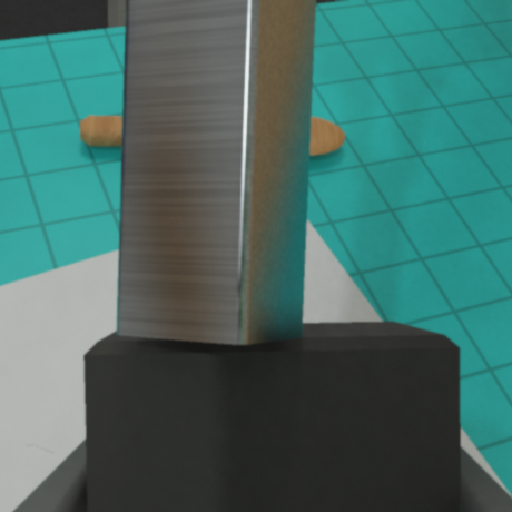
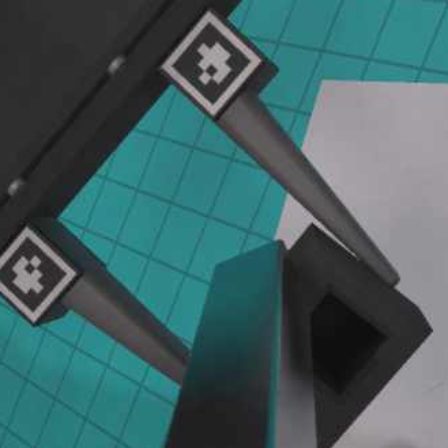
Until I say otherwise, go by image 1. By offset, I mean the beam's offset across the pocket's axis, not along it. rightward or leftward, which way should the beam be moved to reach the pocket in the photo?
rightward
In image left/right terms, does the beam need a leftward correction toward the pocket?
No
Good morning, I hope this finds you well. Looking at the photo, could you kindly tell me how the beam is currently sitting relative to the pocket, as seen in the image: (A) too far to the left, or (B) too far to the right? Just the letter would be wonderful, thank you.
A
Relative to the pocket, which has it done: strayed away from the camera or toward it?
toward
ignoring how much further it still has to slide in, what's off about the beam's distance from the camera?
it's too close
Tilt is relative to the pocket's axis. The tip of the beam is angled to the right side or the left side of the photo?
It is angled to the left side.
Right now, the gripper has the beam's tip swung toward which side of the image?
Left
